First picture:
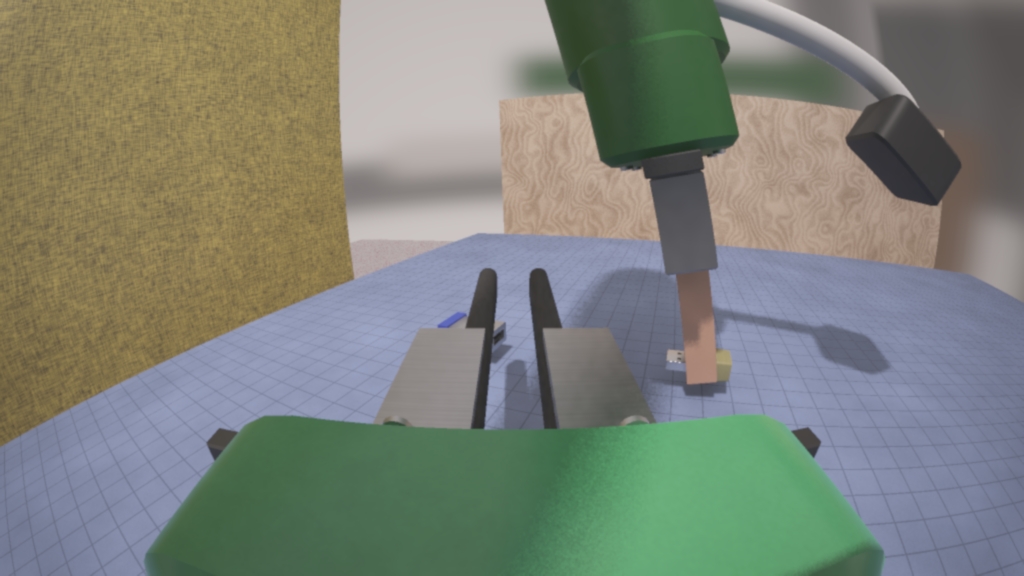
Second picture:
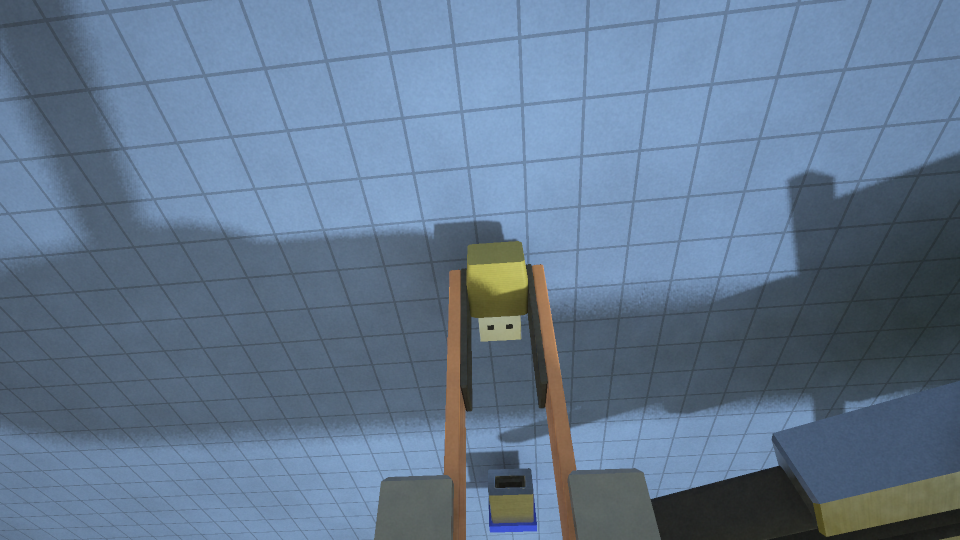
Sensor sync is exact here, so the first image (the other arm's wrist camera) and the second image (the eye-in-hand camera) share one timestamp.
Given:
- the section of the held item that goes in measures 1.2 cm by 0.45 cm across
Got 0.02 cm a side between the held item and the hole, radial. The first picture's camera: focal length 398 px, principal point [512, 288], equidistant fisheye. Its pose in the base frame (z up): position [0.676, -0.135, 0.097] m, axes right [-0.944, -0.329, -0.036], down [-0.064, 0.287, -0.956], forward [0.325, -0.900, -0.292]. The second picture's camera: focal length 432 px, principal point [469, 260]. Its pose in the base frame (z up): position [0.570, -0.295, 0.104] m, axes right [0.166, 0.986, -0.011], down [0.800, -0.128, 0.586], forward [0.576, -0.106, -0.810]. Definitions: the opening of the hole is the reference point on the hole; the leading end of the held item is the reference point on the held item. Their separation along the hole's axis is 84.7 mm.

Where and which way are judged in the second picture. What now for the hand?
It's lined up and straight, so push it straight in.
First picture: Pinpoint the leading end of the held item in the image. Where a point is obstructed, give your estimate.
[666, 359]
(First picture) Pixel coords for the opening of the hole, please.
[498, 337]
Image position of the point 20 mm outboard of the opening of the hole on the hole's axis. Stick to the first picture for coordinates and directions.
[535, 342]
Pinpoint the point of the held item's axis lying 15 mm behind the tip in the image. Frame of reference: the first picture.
[698, 362]
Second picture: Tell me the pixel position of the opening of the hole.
[510, 481]
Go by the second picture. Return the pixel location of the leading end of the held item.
[500, 335]
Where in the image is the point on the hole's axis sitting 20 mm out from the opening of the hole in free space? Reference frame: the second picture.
[508, 454]
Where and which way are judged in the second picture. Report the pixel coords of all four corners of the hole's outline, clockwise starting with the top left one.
[494, 476], [524, 475], [525, 487], [495, 488]
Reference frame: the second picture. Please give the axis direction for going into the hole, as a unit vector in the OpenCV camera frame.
[0.09, 0.81, 0.58]
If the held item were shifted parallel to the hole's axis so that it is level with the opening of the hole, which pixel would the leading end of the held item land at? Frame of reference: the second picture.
[510, 481]
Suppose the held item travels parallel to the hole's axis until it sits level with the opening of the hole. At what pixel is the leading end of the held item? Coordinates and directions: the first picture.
[498, 336]
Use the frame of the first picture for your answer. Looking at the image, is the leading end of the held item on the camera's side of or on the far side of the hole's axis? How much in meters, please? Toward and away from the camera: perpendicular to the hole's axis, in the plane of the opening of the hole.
0.0001 m to the camera's side
